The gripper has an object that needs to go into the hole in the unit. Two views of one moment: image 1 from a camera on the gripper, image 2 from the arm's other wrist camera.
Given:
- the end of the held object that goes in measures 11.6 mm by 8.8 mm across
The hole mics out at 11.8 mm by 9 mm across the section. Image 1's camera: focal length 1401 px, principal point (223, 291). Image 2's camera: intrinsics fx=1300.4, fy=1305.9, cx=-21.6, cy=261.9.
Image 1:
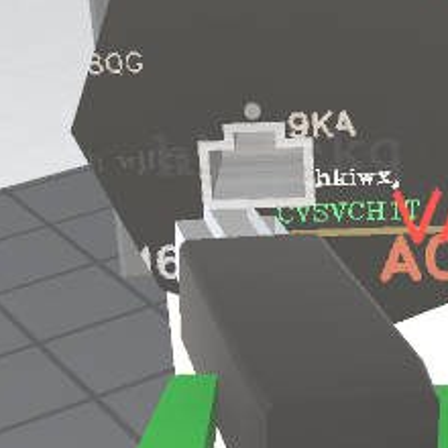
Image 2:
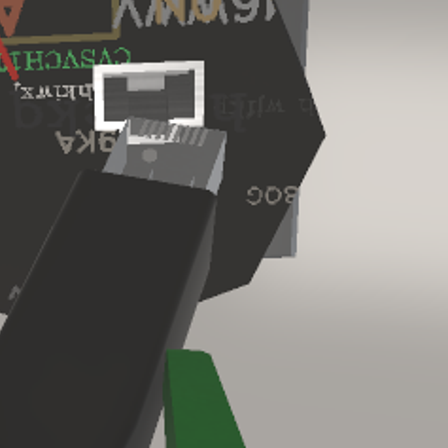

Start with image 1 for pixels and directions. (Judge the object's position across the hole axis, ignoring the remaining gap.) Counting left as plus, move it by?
-2.3 mm
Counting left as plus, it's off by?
2.3 mm
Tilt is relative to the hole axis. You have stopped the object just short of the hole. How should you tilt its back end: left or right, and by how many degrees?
Left, 13°
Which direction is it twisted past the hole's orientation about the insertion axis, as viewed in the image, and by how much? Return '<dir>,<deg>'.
clockwise,4
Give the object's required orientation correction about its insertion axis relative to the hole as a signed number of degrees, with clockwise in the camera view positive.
-4°
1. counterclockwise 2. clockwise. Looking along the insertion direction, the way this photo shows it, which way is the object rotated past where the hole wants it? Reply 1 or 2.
2
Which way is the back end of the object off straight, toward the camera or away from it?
Toward the camera, by 11°.
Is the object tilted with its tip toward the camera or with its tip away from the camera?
It's tilted 11° with its tip away from the camera.
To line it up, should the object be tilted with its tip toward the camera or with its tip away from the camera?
Tilt it 11° with its tip toward the camera.
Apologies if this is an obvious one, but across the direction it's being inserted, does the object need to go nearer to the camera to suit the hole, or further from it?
nearer
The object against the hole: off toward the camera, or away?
away
